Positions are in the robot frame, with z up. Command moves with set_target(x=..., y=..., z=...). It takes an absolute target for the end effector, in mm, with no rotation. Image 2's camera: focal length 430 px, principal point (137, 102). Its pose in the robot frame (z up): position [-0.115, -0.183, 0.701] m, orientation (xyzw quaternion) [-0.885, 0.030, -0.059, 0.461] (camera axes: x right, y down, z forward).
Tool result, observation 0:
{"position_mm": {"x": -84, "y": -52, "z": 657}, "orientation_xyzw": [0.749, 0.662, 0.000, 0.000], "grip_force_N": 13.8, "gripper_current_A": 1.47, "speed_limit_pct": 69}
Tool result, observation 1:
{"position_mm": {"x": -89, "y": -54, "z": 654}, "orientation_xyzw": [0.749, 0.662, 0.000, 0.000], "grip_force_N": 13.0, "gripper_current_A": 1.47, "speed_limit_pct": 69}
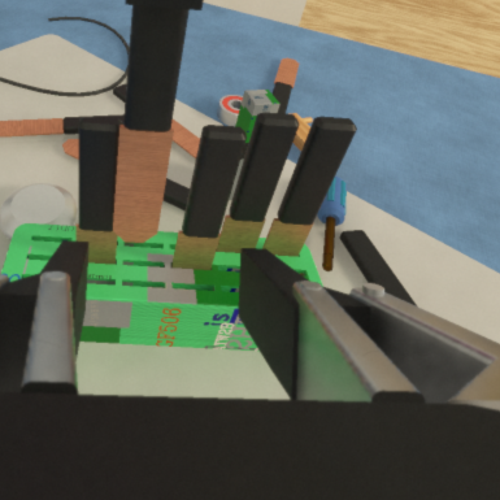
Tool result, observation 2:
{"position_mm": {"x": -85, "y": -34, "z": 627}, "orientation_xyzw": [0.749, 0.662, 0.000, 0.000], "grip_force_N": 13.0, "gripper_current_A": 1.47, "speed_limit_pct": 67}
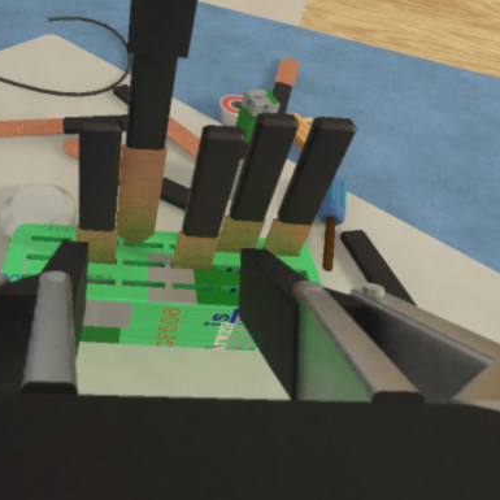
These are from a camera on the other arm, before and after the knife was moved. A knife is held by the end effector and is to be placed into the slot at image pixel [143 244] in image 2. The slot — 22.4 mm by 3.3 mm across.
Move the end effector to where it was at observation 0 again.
set_target(x=-84, y=-52, z=657)

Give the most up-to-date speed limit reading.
67%

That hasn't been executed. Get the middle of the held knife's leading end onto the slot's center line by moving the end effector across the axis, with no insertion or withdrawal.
set_target(x=-79, y=-34, z=627)
